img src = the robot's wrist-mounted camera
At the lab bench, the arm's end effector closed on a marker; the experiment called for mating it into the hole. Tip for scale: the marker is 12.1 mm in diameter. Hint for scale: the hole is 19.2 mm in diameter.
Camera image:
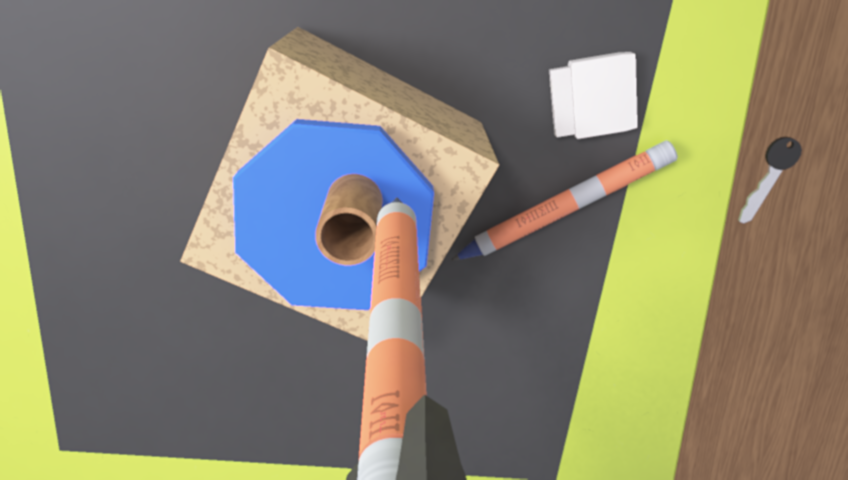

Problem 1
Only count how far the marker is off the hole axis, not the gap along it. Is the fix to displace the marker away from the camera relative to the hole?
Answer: Yes
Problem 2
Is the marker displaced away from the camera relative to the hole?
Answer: No
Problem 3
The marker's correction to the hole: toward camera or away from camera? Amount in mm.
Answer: Away from camera, 21.2 mm.
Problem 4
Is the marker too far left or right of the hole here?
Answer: right
